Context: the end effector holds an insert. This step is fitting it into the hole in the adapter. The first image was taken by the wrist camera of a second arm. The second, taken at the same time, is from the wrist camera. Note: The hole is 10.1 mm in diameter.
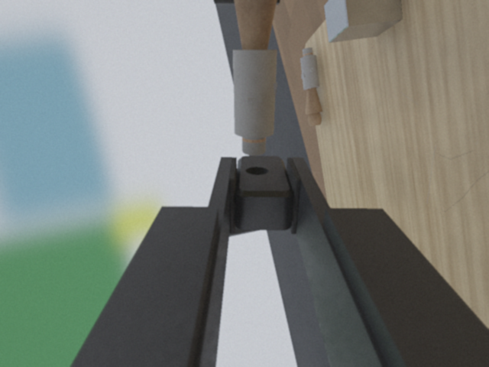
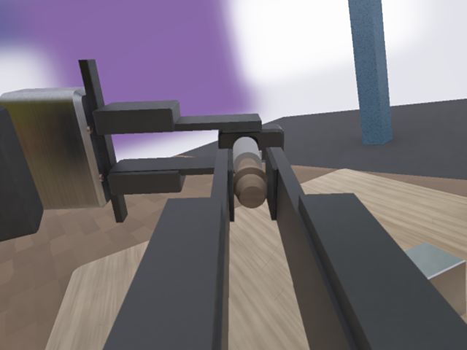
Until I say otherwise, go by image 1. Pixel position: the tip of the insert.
[253, 151]
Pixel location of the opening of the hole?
[257, 170]
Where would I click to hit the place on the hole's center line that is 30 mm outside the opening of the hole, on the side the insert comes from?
[258, 99]
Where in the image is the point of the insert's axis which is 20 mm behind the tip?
[254, 101]
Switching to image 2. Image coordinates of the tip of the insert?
[244, 145]
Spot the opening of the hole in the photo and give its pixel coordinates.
[251, 142]
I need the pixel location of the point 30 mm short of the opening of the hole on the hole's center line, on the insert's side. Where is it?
[255, 157]
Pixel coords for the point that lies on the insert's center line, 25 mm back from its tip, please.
[246, 157]
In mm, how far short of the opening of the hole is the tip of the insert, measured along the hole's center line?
10.0 mm
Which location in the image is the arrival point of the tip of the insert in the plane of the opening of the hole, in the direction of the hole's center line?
[243, 140]
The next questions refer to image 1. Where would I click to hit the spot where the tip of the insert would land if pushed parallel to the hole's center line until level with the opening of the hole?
[253, 174]
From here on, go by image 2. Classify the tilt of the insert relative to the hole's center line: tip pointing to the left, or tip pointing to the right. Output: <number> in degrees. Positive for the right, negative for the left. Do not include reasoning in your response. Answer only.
+1
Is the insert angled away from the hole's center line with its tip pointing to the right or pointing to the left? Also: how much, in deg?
1° right
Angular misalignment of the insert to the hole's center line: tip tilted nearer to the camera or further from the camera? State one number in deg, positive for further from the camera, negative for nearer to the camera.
+1
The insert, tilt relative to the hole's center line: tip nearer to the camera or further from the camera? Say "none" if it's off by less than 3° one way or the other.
none
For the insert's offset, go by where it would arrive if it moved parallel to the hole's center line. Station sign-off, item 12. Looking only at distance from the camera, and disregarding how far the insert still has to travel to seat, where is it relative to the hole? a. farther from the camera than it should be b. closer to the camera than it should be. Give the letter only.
b
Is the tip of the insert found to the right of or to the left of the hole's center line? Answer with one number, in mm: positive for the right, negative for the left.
-4.4
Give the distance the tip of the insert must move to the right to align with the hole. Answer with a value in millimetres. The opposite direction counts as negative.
+4.4
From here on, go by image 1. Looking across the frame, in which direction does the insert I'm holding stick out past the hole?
To the left.
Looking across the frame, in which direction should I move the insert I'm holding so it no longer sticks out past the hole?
To the right.
